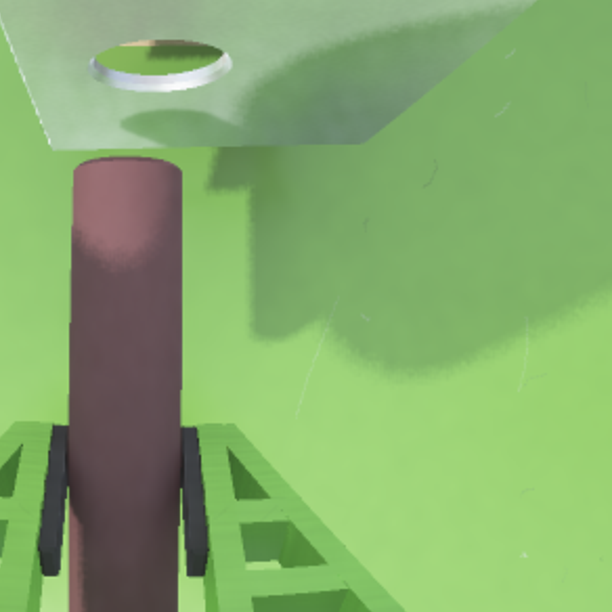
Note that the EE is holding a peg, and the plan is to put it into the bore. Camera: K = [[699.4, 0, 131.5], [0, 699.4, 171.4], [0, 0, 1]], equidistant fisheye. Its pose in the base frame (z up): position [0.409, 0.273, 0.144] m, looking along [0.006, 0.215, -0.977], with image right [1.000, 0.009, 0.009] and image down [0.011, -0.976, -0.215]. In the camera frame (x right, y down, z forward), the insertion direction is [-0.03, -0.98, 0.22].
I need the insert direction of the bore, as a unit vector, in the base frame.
[-0.04, 1.00, 0.00]
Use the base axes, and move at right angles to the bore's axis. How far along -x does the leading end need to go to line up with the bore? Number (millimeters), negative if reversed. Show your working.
Move right ≈ 4.5 mm, along [1.00, 0.04, 0.03]
Move to the far side ≈ -14.9 mm, along [0.03, 0.00, -1.00]
x: 4.5 × 1.0 + -14.9 × 0.03 = 4.1 mm
So: -4.1
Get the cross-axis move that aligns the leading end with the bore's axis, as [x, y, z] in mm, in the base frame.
[4.0, 0.1, 15.0]
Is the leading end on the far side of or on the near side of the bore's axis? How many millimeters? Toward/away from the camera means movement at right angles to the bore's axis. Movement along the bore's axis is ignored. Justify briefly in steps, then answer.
Leading end at (127, 167), bore at (159, 67)
Gap along the axis ≈ 8.8 mm
Pushed straight in, it lands at (126, 106)
Its miss has a component of 37.6 px to the far side
Scale that way ≈ 2.52 px/mm
Offset = 37.6 / 2.52 = 14.9 mm
So: 14.9 mm to the far side
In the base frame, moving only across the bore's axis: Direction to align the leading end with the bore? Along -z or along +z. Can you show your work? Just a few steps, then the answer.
Move right ≈ 4.5 mm, along [1.00, 0.04, 0.03]
Move to the far side ≈ -14.9 mm, along [0.03, 0.00, -1.00]
z: 4.5 × 0.03 + -14.9 × -1.0 = 15.0 mm
So: +z
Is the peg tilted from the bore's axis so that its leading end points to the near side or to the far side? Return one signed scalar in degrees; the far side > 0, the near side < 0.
0
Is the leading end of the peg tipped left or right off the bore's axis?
right
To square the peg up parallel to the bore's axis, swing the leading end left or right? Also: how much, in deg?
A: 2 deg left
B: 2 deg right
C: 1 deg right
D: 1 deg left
A
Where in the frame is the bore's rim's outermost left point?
(93, 70)
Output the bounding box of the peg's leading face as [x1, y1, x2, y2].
[79, 156, 176, 177]
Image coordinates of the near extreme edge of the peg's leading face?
(126, 156)
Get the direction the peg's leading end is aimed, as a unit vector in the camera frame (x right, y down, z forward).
[0.01, -0.98, 0.22]
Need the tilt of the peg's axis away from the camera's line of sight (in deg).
77
